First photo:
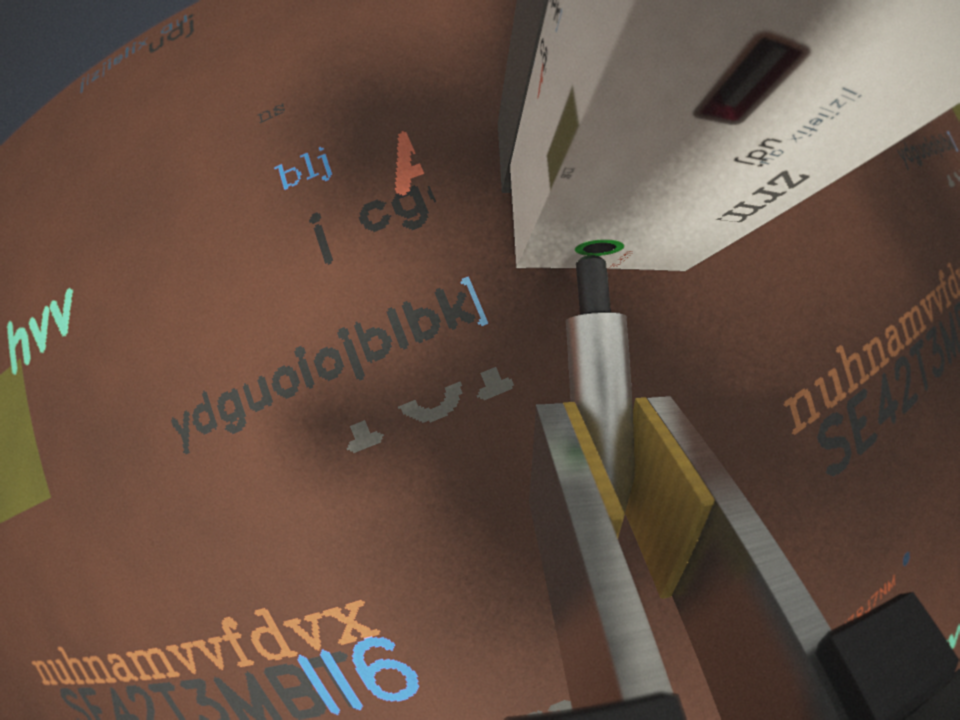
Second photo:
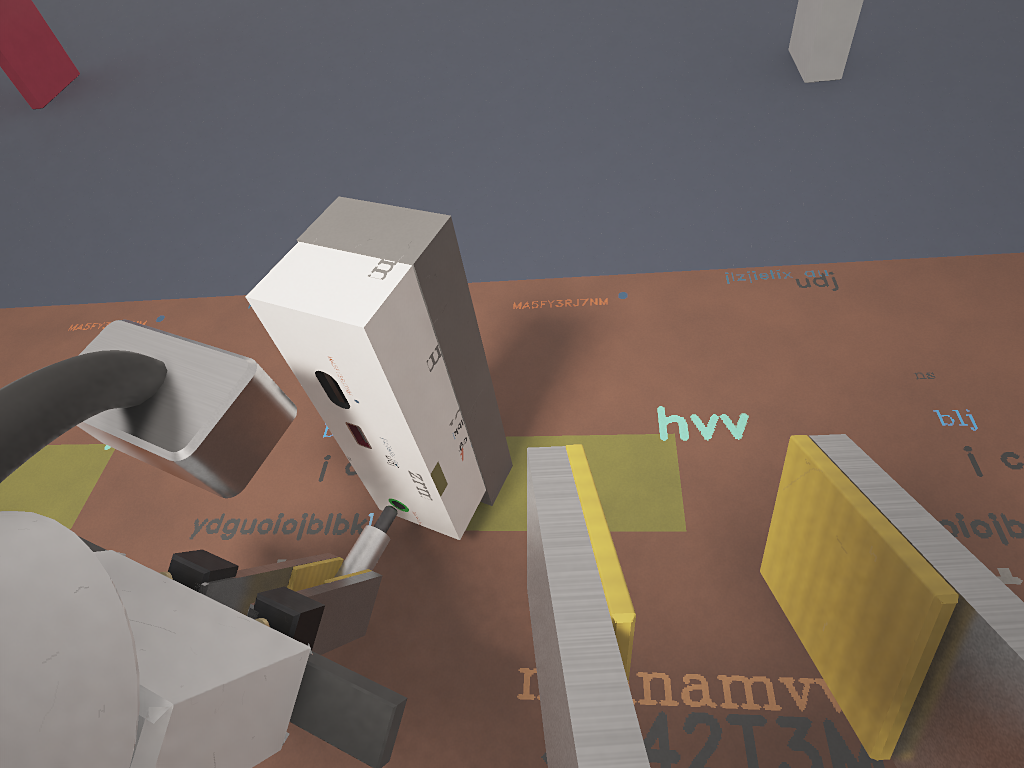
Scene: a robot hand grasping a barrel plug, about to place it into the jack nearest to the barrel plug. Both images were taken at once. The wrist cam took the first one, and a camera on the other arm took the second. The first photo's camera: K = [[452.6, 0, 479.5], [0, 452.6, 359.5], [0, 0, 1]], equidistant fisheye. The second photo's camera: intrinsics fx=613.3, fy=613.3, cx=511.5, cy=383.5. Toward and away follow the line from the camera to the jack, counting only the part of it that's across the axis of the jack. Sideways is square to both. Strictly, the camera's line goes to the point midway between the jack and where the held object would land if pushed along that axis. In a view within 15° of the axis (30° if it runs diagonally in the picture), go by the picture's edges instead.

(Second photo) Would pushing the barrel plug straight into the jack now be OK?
Not yet. Shift the barrel plug 1.4 mm right and 1.2 mm towards the camera. Then push it straight in.
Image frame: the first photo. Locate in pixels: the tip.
x=590, y=258
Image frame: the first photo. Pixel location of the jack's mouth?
x=599, y=248
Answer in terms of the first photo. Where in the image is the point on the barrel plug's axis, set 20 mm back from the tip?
x=599, y=370
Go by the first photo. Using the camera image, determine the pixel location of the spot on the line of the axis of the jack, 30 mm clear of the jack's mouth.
x=611, y=417
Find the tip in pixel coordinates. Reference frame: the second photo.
x=392, y=508
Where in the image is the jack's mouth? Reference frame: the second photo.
x=398, y=505
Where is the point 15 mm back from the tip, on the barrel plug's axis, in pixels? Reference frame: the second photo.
x=372, y=542
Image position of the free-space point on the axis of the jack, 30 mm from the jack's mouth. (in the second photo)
x=356, y=575
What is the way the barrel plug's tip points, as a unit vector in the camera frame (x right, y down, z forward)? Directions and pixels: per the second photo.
[0.40, -0.74, 0.54]
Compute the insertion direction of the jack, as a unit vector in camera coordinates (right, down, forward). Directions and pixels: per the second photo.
[0.41, -0.74, 0.53]
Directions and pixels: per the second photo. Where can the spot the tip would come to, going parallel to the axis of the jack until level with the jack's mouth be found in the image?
x=395, y=504
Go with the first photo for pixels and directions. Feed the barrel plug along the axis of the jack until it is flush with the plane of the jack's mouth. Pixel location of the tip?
x=589, y=248
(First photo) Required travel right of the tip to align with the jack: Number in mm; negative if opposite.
1.8
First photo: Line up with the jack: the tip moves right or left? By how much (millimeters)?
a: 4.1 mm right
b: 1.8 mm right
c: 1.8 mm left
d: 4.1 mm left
b
